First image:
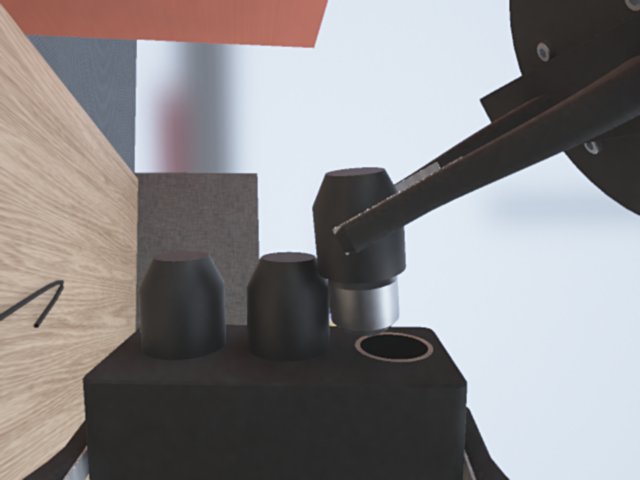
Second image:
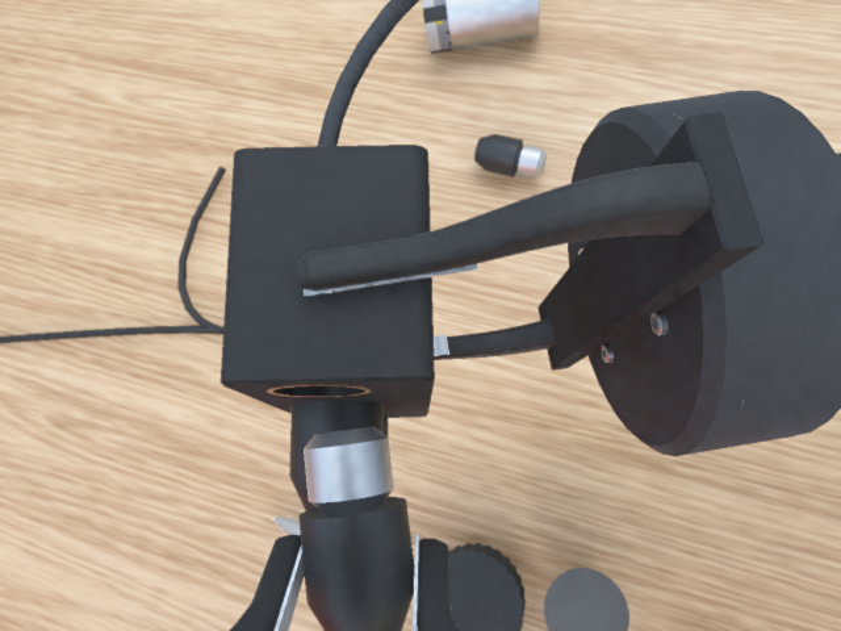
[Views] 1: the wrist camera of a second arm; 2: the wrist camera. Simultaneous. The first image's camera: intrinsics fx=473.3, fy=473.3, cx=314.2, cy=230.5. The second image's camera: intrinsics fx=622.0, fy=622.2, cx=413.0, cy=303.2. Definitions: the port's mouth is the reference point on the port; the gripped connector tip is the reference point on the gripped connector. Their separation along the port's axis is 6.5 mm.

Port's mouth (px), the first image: (393, 346)
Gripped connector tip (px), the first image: (365, 325)
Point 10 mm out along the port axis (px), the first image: (394, 305)
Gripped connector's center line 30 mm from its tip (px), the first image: (356, 197)
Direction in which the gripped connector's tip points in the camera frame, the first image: [0.09, 0.97, 0.24]
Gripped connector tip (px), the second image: (344, 430)
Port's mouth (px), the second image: (319, 391)
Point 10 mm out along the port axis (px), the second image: (318, 448)
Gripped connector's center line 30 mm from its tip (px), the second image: (363, 599)
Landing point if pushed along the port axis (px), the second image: (345, 395)
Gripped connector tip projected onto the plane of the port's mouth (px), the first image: (365, 351)

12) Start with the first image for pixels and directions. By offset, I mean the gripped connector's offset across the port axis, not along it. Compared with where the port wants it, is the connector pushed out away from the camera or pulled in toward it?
Pulled in

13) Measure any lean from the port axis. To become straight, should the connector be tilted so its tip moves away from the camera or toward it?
It should be tilted so its tip moves toward the camera.

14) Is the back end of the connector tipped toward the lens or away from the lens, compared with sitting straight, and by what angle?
Toward the lens, 7°

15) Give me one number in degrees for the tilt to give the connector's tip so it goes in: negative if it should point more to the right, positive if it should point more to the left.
+4°

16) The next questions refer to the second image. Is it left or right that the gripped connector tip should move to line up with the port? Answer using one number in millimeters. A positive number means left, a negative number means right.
4.6
